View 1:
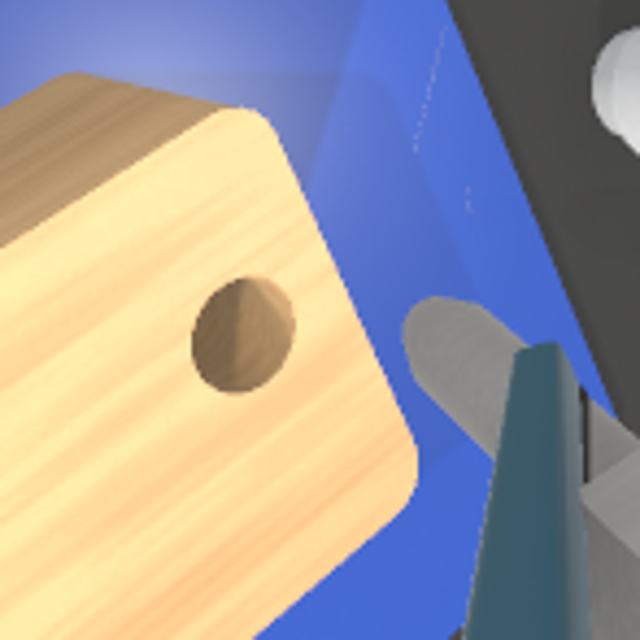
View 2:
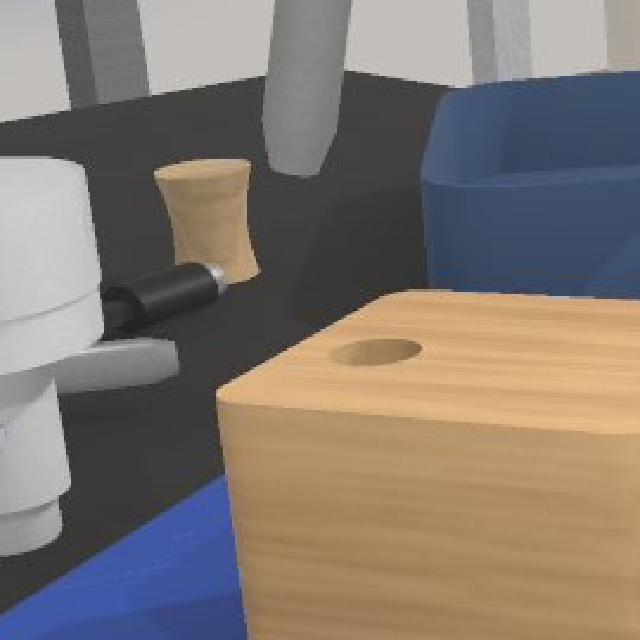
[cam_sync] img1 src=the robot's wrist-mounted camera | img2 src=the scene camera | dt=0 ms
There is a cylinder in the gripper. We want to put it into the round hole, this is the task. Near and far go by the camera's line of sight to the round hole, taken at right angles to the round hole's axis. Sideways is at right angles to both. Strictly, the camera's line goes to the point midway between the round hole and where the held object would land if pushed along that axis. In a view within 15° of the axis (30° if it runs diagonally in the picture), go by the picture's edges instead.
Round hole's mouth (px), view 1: (244, 334)
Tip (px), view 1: (430, 326)
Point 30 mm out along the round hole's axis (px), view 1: (381, 393)
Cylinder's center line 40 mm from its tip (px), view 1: (608, 491)
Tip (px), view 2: (294, 169)
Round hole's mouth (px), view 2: (374, 352)
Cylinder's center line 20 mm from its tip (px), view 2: (310, 28)
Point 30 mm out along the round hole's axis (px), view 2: (354, 147)
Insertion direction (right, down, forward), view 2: [0.08, 0.92, 0.39]
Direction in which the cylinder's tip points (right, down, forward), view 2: [-0.15, 0.89, 0.42]
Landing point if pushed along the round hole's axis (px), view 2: (314, 349)
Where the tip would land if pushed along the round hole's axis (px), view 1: (306, 282)

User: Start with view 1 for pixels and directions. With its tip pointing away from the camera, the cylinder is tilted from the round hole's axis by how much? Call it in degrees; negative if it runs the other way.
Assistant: 5

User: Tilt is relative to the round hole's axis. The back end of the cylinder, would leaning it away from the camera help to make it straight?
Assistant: Yes

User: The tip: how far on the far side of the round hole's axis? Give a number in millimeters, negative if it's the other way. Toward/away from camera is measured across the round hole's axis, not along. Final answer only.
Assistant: 5.3

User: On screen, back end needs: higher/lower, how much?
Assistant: Higher, 12°

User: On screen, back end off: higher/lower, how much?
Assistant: Lower, 12°
